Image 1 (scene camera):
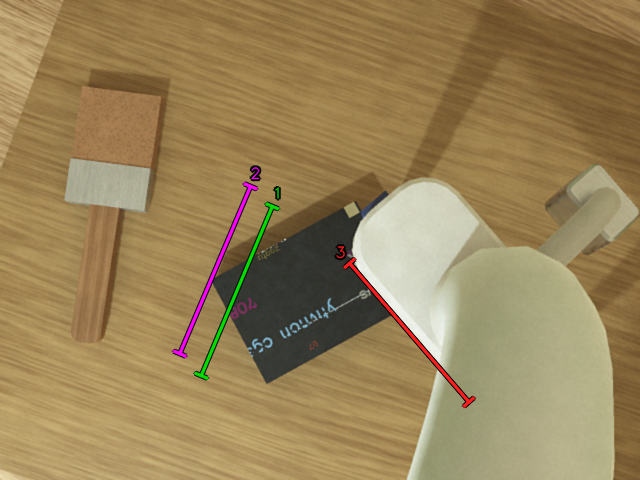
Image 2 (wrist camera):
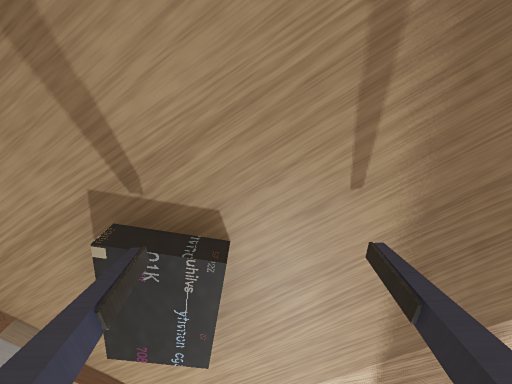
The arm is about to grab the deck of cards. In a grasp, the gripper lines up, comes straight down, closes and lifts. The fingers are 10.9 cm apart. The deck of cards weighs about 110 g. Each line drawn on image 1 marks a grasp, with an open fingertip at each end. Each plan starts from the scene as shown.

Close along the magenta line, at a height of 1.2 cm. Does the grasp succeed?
No

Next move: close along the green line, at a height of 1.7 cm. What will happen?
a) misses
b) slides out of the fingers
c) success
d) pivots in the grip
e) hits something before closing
b
